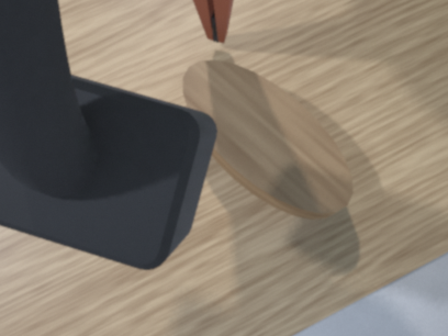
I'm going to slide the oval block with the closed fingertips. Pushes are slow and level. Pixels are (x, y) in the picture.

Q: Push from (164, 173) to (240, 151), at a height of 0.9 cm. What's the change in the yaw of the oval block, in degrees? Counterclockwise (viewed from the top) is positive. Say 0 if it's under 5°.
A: 0

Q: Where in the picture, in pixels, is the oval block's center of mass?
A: (264, 141)

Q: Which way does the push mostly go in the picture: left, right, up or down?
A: right
